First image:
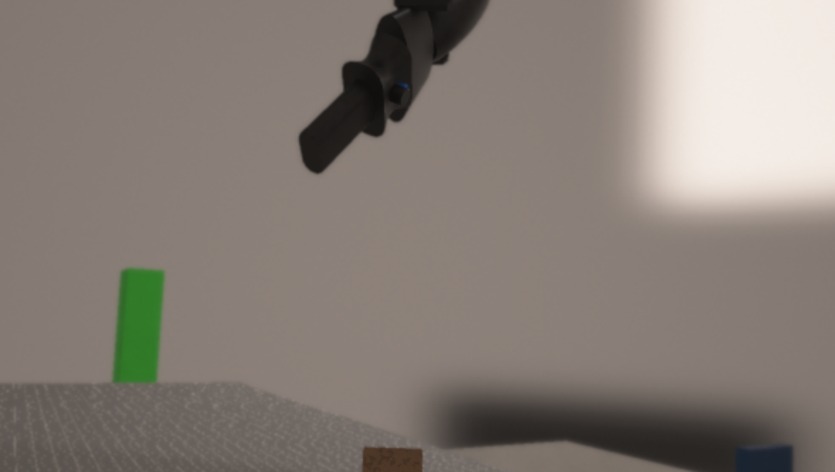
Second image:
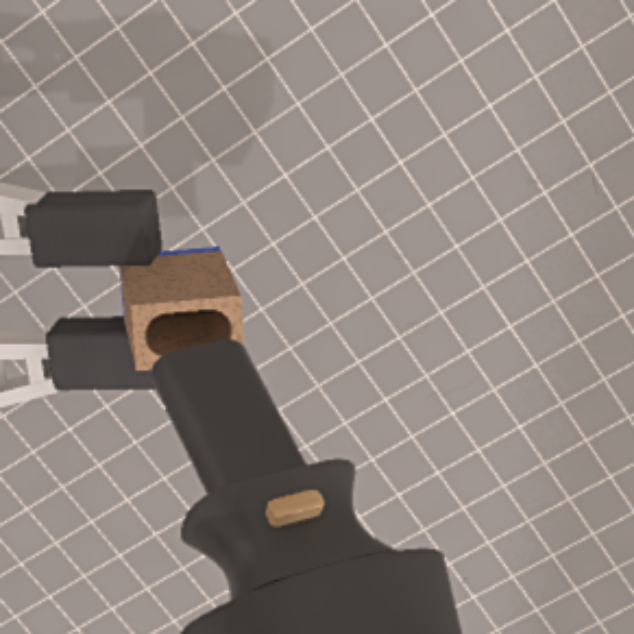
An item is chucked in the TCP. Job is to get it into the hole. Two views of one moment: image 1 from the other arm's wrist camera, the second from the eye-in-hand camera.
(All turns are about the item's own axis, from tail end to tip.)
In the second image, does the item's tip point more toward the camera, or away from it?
Away
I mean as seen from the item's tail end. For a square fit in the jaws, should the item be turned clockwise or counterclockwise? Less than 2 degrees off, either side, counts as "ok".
Counterclockwise
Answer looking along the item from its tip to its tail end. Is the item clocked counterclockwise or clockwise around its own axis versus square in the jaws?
Counterclockwise
